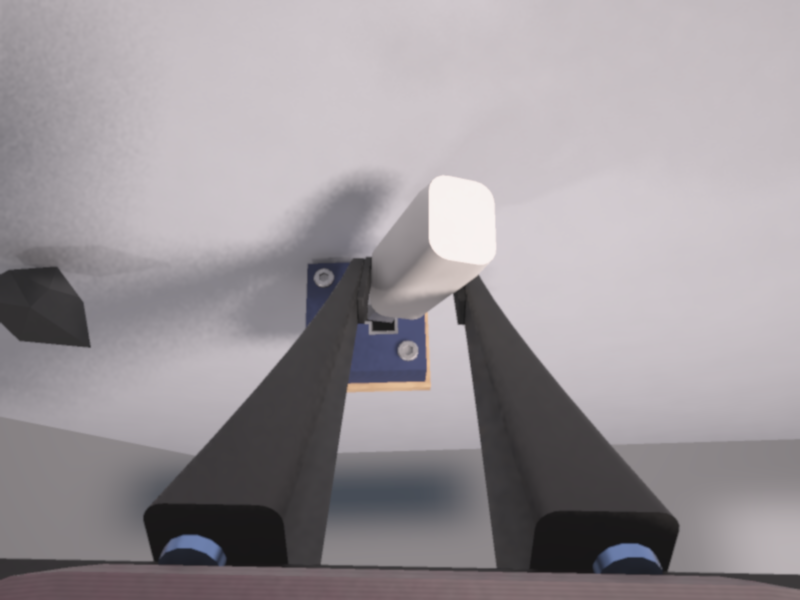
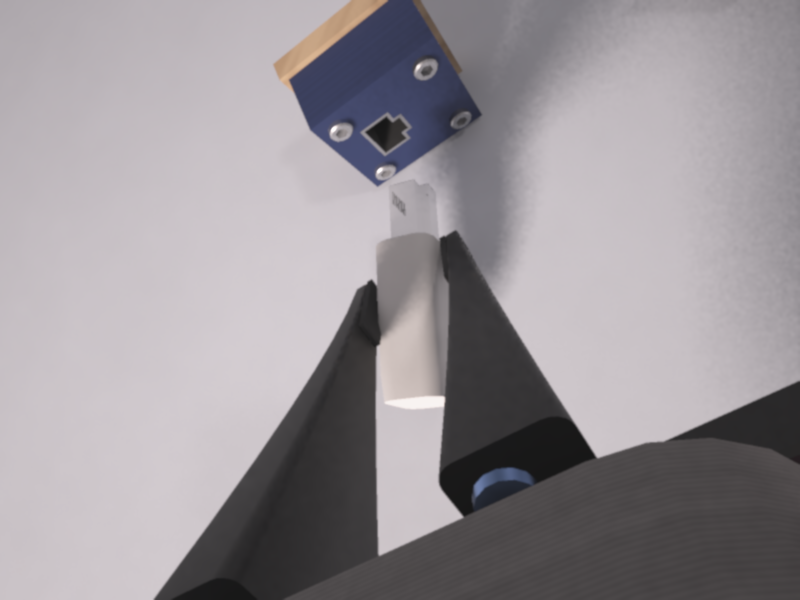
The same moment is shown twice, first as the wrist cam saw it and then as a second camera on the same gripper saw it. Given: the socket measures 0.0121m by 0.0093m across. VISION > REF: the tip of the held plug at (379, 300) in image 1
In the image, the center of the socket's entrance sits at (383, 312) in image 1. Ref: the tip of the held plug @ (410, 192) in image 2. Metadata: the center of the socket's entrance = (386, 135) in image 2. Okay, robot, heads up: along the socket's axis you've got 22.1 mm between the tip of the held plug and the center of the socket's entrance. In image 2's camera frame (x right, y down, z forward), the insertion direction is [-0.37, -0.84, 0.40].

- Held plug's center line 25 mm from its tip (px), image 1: (413, 267)
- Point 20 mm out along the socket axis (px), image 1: (379, 289)
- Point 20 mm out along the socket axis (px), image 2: (414, 192)
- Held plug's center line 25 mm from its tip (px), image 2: (416, 289)
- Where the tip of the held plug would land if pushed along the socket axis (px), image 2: (378, 127)
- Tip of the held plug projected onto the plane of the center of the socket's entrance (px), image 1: (383, 324)
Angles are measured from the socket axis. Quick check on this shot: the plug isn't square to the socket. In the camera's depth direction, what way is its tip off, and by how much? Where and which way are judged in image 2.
Toward the camera, 2.2°
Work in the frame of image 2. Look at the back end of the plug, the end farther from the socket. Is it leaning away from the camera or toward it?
Away
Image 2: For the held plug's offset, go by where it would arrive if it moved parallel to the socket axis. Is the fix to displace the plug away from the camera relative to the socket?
Yes
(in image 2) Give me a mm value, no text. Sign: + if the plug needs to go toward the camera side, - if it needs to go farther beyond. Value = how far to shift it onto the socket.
-3.9
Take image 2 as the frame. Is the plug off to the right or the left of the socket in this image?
The left
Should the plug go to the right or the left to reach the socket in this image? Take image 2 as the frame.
The right
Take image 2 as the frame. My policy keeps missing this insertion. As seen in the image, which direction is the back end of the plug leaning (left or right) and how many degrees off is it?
Left, 20.2 degrees
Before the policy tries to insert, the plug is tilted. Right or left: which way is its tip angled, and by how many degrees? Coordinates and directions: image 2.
Right, 20.2 degrees
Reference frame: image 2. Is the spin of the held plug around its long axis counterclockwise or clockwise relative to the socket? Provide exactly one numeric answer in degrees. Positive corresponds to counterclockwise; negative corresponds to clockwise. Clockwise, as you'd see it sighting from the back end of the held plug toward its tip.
-2.3
